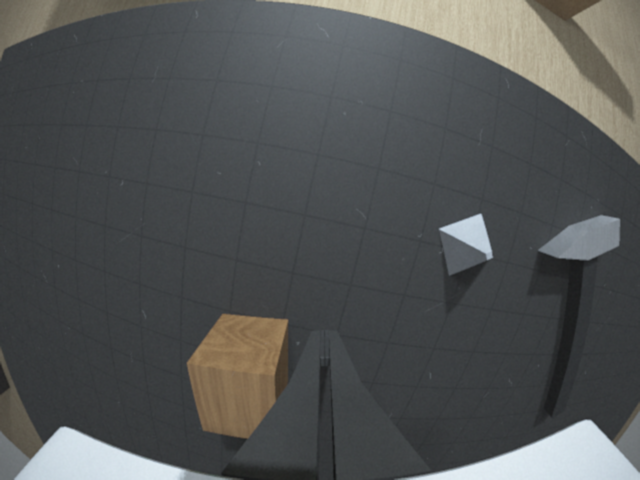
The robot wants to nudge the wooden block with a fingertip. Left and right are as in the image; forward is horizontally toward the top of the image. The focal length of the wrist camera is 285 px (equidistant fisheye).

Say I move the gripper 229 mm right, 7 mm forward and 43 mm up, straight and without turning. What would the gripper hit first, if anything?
Nothing
